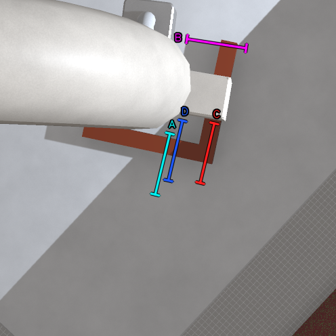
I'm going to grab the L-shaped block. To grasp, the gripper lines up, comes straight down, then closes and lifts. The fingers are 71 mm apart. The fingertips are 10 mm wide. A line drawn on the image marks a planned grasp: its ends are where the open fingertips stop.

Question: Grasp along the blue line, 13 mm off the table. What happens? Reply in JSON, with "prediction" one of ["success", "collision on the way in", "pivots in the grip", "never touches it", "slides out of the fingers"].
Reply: {"prediction": "success"}
